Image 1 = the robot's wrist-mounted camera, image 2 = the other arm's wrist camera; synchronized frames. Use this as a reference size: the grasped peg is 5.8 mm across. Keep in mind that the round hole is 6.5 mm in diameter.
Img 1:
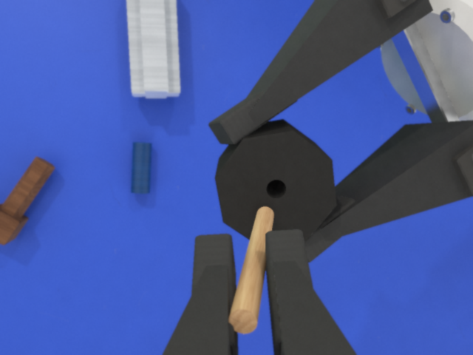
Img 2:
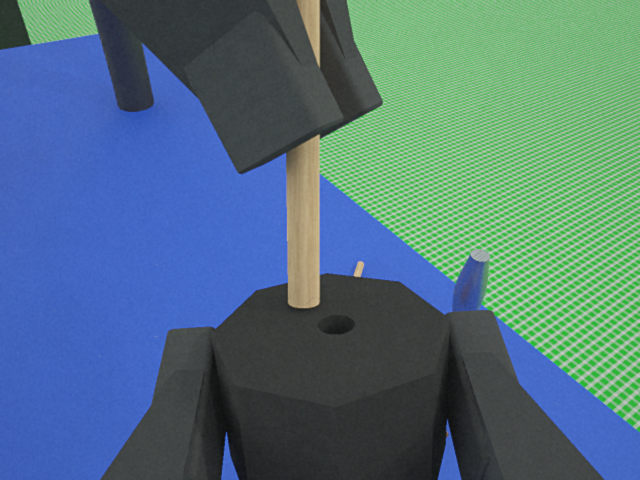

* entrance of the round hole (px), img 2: [336, 324]

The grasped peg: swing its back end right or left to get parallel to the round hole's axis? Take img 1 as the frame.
right

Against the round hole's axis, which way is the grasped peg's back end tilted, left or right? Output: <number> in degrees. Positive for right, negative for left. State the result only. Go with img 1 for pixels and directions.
-9

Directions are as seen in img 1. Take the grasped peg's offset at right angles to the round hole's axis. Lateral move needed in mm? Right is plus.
5.5 mm

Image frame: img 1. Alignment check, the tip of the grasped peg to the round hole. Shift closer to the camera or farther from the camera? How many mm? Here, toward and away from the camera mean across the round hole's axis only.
closer, 7.8 mm

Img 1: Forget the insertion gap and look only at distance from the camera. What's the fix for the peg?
Move it toward the camera.
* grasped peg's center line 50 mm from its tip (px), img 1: [246, 305]
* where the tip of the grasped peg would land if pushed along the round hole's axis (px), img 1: [265, 214]
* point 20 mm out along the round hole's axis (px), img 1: [283, 211]
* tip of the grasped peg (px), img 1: [265, 214]
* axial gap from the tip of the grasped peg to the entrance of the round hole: 0.6 mm
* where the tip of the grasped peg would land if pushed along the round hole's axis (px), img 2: [303, 305]
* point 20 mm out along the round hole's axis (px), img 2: [330, 215]
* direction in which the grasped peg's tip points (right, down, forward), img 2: [0.00, 0.97, 0.24]
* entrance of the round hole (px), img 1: [276, 189]
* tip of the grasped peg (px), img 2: [303, 302]
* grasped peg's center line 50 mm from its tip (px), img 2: [301, 14]

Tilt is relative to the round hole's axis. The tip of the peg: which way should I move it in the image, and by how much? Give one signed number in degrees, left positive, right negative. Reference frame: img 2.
-4°

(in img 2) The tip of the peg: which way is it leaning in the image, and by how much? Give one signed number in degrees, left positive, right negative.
4°
